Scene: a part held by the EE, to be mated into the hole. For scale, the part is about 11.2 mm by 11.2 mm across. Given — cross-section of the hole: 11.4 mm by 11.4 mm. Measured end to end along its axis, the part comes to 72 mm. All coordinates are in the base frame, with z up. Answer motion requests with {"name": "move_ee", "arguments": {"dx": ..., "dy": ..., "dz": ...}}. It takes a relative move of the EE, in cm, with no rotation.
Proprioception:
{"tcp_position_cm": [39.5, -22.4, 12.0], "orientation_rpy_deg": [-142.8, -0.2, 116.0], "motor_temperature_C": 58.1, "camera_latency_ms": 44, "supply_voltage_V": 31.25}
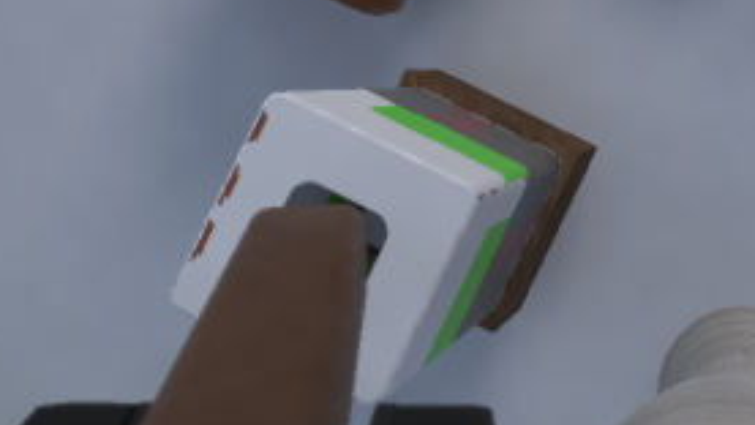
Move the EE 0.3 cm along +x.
{"name": "move_ee", "arguments": {"dx": 0.3, "dy": 0.0, "dz": 0.0}}
